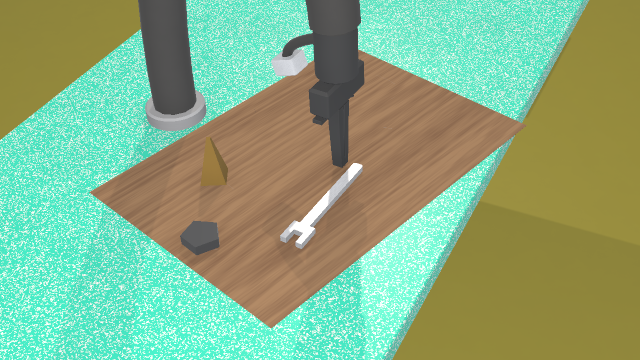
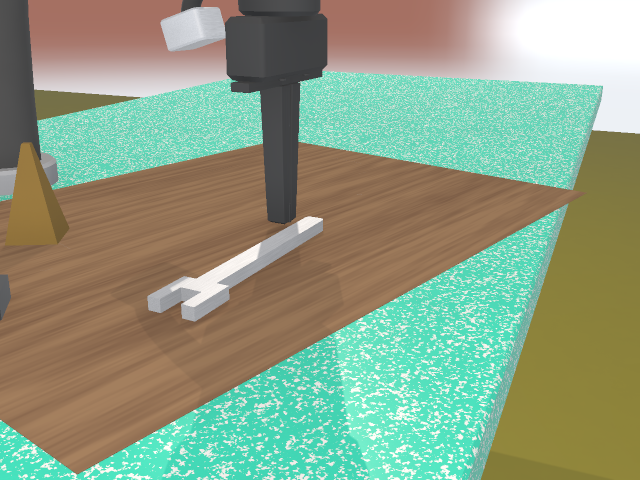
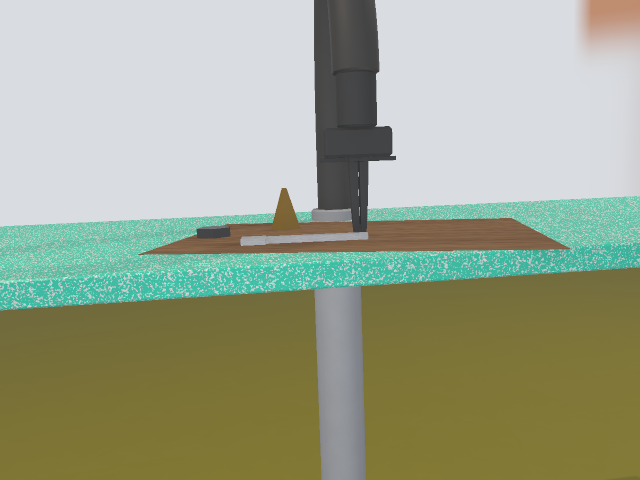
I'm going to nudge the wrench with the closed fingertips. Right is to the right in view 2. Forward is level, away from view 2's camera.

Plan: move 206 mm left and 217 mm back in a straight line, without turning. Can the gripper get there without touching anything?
No.
